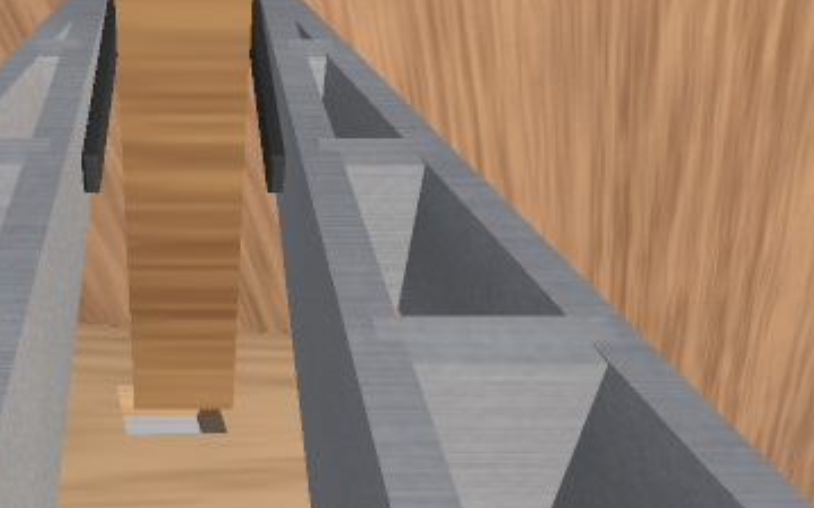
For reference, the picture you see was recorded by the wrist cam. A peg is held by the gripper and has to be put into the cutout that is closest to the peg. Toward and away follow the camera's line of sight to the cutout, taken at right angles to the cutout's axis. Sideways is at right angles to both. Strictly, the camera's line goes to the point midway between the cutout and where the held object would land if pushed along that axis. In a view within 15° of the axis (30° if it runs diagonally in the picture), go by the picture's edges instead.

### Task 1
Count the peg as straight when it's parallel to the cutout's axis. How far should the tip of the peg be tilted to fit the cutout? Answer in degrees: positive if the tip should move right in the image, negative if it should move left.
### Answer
-17°
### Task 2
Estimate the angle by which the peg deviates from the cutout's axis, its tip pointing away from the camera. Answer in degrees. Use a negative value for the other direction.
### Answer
13
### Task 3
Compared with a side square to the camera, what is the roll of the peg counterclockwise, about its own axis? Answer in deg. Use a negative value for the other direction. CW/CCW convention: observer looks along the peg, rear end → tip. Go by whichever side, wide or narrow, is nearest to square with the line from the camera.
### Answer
0
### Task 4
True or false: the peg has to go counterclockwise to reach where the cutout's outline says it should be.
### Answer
True.
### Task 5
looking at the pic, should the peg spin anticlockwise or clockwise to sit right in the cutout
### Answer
anticlockwise
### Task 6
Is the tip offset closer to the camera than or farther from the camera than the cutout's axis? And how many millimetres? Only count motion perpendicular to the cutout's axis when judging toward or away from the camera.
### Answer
0.0 mm
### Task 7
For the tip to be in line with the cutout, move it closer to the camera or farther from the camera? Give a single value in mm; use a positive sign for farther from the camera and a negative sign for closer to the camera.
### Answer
0.0
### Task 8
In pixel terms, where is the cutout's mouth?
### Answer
(171, 409)
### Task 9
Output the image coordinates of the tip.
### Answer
(183, 390)
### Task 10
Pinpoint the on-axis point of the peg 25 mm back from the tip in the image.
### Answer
(183, 282)
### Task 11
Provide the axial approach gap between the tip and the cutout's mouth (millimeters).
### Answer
4.8
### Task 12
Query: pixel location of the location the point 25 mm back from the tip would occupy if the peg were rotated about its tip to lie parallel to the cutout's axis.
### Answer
(240, 279)
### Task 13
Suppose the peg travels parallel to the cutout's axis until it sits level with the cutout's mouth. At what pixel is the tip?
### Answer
(173, 410)
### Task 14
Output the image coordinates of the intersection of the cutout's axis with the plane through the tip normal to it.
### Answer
(181, 389)
